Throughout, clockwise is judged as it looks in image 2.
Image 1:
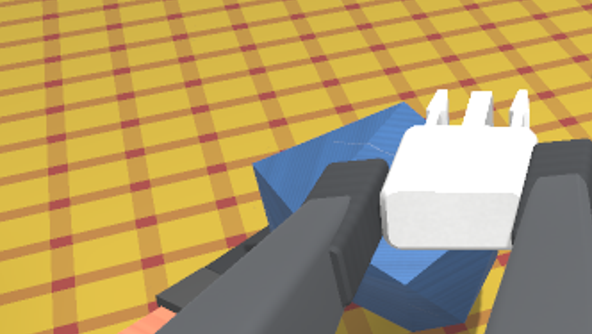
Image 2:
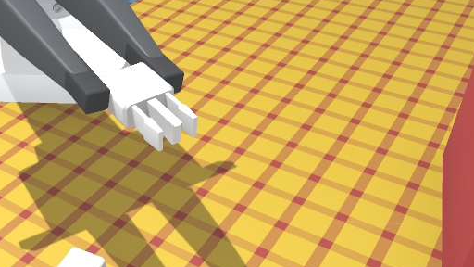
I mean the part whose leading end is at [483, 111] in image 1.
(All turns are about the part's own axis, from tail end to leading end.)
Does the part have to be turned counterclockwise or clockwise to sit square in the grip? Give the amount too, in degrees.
clockwise, 7.5°
